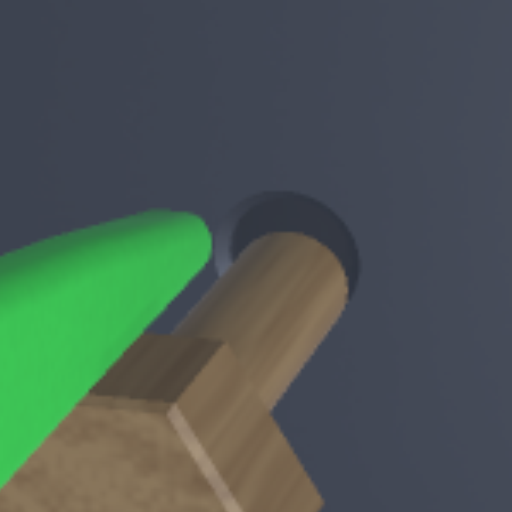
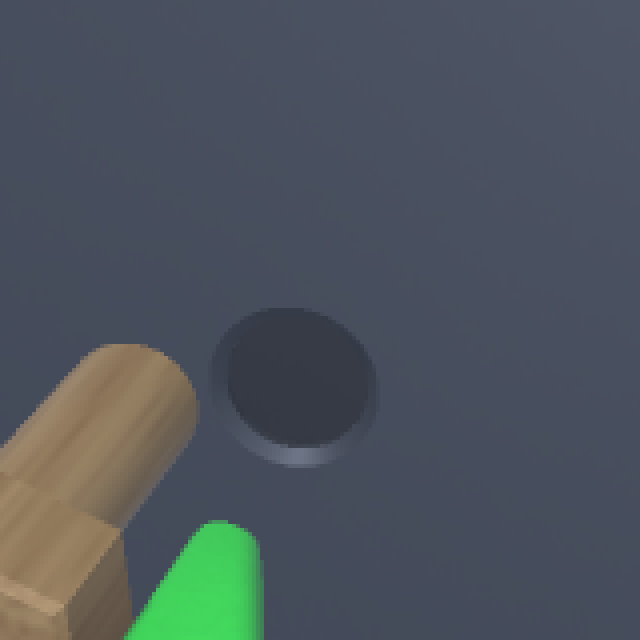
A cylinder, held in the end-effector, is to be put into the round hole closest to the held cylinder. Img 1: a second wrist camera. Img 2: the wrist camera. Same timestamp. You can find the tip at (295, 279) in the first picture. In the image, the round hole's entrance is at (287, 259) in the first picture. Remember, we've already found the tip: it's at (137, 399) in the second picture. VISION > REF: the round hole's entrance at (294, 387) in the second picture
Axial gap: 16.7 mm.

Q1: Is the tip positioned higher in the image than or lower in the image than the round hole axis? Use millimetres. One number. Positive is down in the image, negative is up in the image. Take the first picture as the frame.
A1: -4.4

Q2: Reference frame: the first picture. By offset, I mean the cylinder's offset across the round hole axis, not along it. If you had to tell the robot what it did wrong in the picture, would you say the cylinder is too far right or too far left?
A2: I'd say it's too far right.

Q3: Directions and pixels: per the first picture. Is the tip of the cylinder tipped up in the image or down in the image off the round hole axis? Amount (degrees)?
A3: 0°

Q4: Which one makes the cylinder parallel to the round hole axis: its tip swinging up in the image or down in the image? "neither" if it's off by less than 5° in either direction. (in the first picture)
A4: neither
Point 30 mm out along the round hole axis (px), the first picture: (162, 410)
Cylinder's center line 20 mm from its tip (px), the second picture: (33, 524)
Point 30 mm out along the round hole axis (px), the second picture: (171, 563)
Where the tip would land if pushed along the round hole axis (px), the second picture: (208, 313)
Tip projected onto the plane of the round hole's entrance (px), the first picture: (355, 204)
